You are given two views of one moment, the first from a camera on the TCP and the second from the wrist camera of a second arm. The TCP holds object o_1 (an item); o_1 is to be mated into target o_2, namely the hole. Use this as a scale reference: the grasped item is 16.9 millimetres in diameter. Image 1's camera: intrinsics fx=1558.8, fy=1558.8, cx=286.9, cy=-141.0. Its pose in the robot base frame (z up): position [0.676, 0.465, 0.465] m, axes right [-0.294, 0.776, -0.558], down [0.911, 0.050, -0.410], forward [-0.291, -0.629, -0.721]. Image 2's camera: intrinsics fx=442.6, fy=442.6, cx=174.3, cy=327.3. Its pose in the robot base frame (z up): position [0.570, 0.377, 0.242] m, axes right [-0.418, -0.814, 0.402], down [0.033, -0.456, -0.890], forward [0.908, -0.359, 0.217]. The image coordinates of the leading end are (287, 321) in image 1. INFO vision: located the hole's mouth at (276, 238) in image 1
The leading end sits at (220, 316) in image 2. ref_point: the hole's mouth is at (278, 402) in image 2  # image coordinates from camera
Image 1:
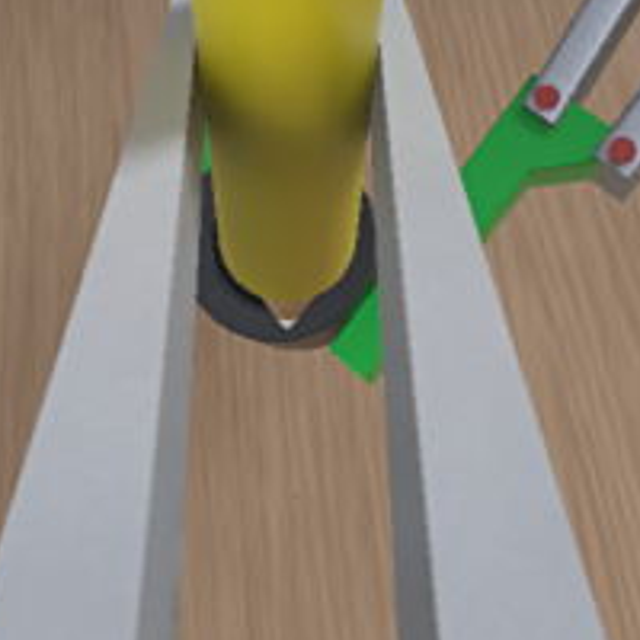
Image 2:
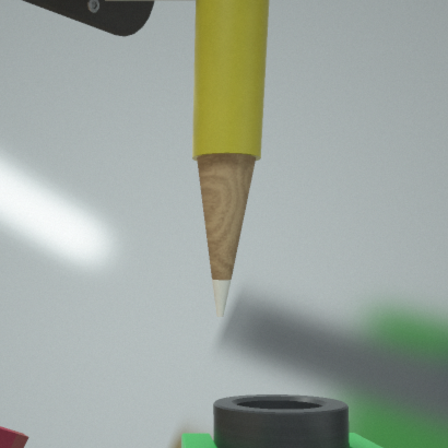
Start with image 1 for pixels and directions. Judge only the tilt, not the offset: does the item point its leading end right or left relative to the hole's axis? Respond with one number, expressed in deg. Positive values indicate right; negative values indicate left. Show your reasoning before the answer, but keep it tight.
Leading end at (287, 321)
50 mm back along its center line: (287, 205)
If it were straight, that would be at (225, 292)
The difference has a component of 59.5 px right
At about 8.49 px/mm, that's 59.5 / 8.49 = 7.0 mm
Its back end leans asin(7.0 / 50) = 8° that way, so its leading end points left
=> -8
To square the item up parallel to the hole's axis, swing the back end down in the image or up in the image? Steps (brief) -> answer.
Leading end at (287, 321)
50 mm back along its center line: (287, 205)
If it were straight, that would be at (225, 292)
The difference has a component of 87.6 px up in the image
At about 8.81 px/mm, that's 87.6 / 8.81 = 9.9 mm
Its back end leans asin(9.9 / 50) = 11° that way, so its leading end points down in the image
=> down
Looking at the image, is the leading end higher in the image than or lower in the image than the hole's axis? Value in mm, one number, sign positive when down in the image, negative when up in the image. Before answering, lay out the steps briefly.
Leading end at (287, 321), hole at (276, 238)
Gap along the axis ≈ 21.8 mm
Pushed straight in, it lands at (307, 330)
Its miss has a component of 92.9 px down in the image
Scale that way ≈ 6.47 px/mm
Offset = 92.9 / 6.47 = 14.4 mm
=> 14.4
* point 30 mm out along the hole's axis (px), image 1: (244, 214)
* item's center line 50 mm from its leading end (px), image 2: (227, 112)
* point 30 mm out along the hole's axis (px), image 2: (276, 281)
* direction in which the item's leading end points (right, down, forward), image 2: [-0.02, 0.98, 0.21]
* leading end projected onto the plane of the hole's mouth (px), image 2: (221, 399)
